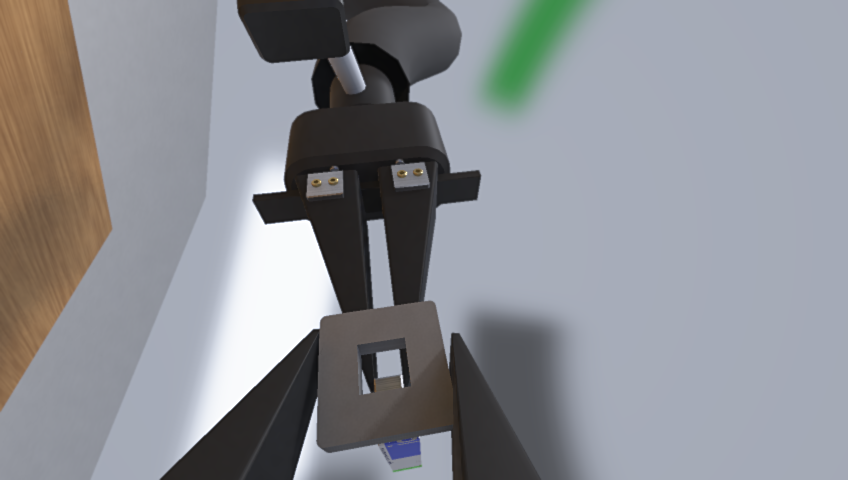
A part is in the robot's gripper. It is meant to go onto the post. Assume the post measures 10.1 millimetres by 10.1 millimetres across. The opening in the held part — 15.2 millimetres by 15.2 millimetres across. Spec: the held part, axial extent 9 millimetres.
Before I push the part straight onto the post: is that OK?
Yes. It's lined up and straight, so slide it straight on.
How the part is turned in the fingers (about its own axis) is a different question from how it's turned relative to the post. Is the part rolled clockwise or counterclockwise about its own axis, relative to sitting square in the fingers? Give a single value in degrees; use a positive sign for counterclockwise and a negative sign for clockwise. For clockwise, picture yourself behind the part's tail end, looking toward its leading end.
+11
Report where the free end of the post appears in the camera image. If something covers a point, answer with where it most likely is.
[389, 390]
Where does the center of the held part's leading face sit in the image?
[385, 374]
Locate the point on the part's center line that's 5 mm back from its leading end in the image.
[384, 368]
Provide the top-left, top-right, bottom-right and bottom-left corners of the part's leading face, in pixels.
[325, 327], [434, 311], [457, 429], [323, 454]
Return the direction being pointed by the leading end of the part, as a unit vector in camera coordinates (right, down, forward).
[0.01, 0.63, 0.78]
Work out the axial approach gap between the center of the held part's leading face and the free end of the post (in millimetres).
12.2 mm
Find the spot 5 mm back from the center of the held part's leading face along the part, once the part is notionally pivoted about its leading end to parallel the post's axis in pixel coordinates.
[384, 368]
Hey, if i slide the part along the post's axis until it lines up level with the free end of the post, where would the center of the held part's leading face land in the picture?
[388, 385]
